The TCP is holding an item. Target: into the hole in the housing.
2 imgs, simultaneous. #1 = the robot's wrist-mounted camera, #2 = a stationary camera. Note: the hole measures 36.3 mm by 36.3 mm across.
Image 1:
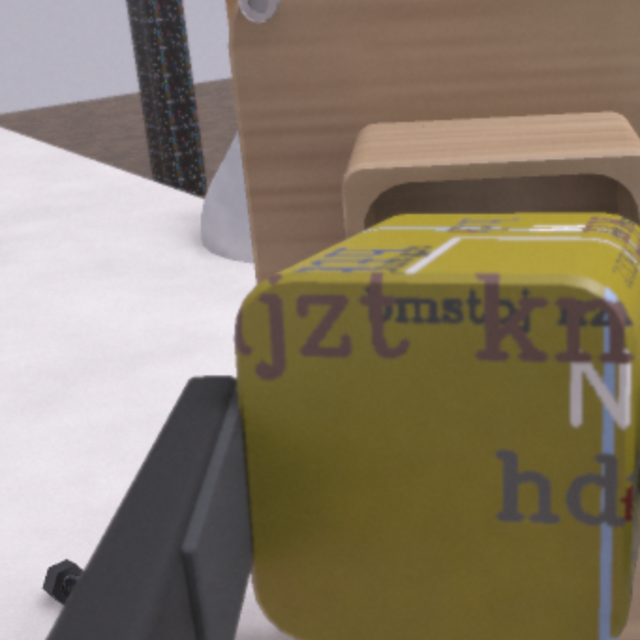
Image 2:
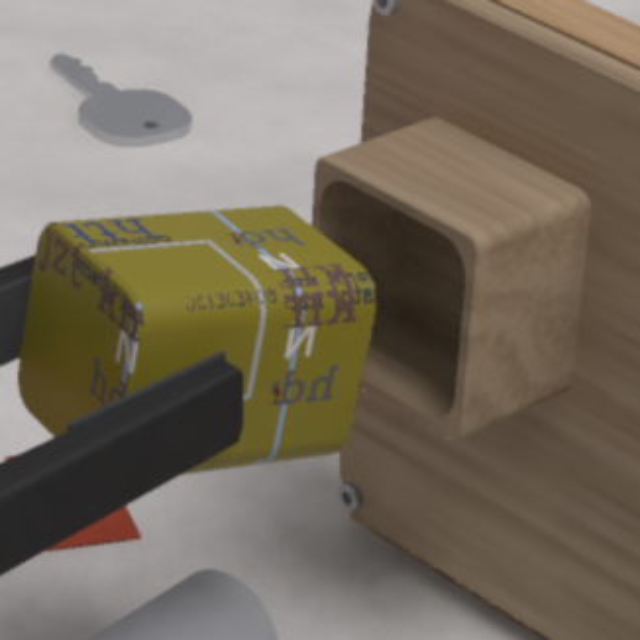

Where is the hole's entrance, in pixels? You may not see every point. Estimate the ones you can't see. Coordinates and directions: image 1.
(503, 311)
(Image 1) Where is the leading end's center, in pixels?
(507, 358)
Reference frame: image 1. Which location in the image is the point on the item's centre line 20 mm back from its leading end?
(480, 399)
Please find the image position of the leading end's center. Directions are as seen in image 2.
(309, 328)
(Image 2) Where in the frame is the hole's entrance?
(387, 299)
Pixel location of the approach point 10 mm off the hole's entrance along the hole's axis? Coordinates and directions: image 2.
(345, 316)
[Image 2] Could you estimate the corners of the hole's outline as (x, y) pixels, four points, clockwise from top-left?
(322, 169), (468, 247), (451, 430), (311, 348)
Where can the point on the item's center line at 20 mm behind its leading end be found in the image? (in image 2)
(210, 339)
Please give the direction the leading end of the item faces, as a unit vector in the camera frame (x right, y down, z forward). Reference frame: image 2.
[0.80, -0.11, 0.59]
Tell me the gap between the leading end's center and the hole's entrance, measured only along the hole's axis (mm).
18.4
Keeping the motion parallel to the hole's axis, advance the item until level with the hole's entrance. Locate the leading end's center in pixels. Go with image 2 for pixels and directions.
(386, 297)
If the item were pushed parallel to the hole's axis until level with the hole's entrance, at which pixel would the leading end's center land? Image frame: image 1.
(502, 309)
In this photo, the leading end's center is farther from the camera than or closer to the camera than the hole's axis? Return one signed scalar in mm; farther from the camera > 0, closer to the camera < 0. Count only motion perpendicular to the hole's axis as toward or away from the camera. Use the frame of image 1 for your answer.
-0.3
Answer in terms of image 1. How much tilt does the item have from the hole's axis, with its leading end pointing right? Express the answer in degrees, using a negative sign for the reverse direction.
10
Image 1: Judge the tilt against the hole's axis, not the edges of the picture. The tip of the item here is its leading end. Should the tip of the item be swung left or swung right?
It should be swung left.
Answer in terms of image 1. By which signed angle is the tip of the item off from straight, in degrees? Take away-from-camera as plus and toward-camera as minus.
+10°
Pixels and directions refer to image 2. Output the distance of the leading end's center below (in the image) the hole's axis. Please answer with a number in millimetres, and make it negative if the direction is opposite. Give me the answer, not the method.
-0.4
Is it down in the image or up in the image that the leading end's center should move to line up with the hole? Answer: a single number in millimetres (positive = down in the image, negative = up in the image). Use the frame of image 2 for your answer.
0.4
